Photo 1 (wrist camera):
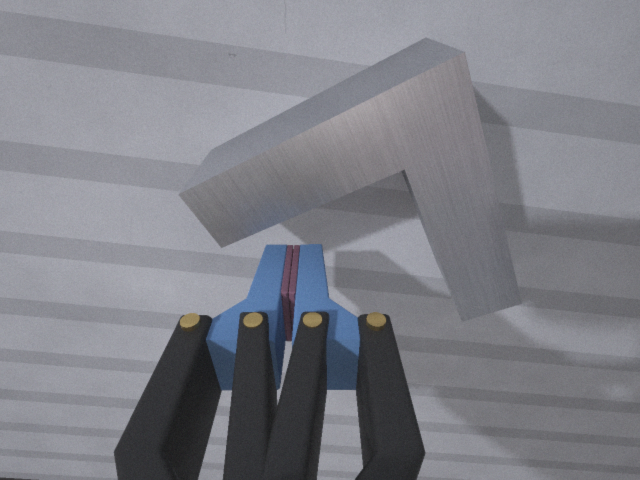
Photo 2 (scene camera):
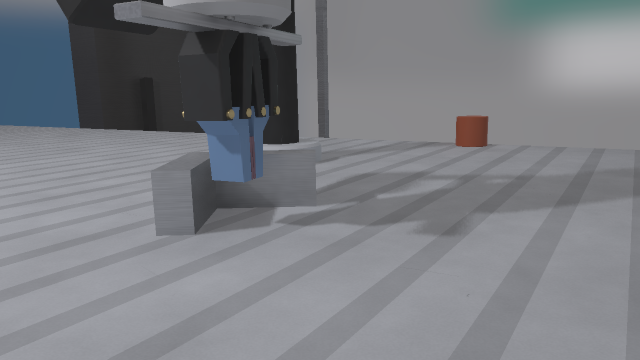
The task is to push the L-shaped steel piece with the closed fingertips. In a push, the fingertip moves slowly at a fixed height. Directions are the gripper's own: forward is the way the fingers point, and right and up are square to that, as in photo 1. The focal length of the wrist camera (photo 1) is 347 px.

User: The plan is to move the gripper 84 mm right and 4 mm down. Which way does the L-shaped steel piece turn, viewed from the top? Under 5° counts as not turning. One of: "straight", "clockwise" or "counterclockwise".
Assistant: counterclockwise

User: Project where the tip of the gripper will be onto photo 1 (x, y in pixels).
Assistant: (538, 276)

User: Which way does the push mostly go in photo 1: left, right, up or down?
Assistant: right
